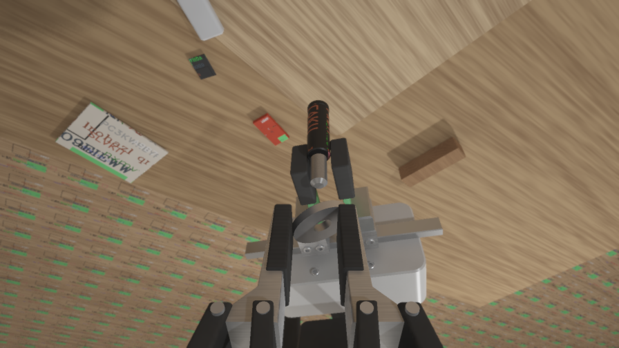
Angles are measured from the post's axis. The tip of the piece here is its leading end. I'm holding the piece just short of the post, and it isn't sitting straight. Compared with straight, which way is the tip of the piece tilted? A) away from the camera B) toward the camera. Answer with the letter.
B
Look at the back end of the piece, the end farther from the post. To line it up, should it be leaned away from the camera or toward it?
Toward it
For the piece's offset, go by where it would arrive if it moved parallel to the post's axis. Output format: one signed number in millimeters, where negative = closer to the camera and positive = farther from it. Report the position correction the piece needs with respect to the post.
-7.8
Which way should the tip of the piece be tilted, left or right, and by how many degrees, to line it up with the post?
Right, 21.6 degrees
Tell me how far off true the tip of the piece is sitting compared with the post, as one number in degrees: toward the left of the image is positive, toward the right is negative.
21.6°
